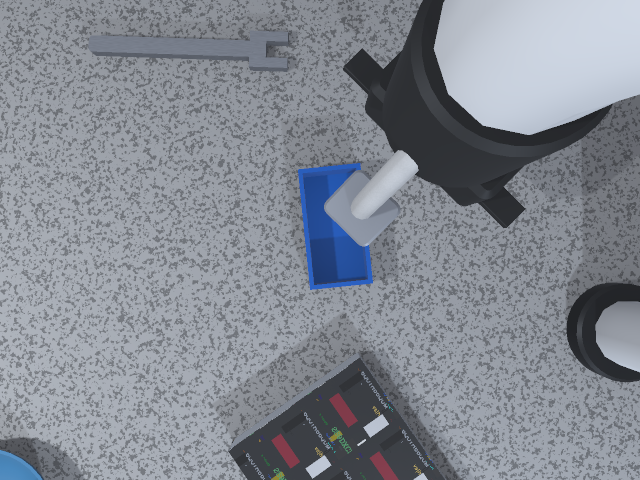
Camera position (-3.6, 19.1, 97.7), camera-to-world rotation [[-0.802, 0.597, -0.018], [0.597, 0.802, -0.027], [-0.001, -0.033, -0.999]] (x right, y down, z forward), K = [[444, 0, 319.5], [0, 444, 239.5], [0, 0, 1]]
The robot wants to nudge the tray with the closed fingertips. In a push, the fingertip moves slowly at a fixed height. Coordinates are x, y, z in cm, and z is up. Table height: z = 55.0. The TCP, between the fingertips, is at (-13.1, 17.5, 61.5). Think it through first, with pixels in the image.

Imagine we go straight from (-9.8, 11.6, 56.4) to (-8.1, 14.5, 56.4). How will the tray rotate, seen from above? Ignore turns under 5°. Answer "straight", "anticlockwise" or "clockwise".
Center of mass: (334, 227)
Path: (326, 151) to (330, 187)
Looking along the push, its line passes 0.1 cm right of the center of mass.
That leaves almost no lever to turn it.
Answer: straight
